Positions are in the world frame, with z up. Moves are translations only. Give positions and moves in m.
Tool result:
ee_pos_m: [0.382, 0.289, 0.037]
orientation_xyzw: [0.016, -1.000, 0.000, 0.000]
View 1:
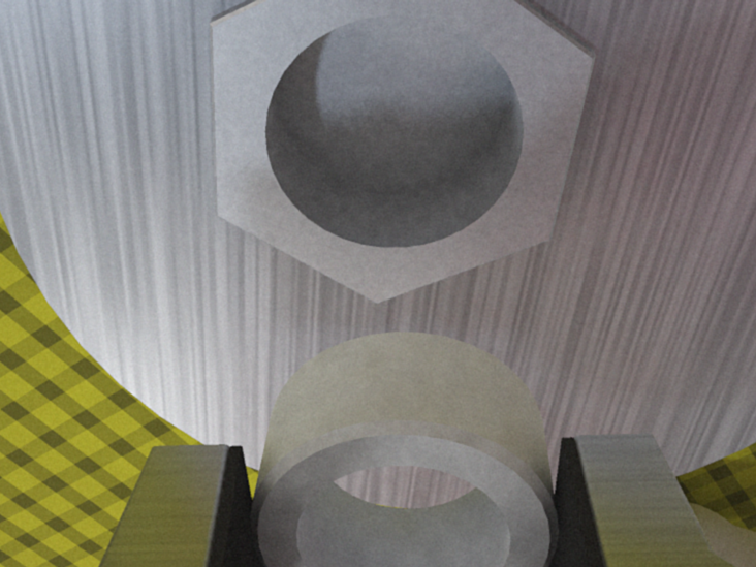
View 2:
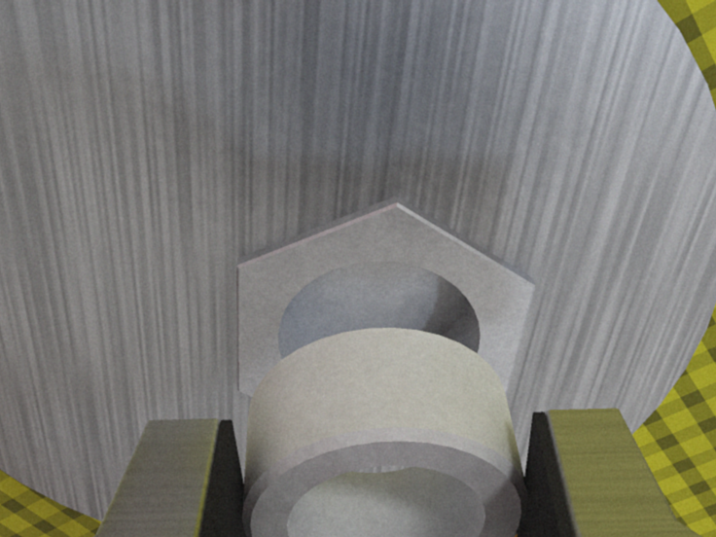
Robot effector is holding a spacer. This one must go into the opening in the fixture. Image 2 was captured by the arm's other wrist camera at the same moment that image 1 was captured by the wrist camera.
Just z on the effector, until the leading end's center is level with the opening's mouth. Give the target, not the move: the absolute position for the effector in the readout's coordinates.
[0.382, 0.289, 0.003]
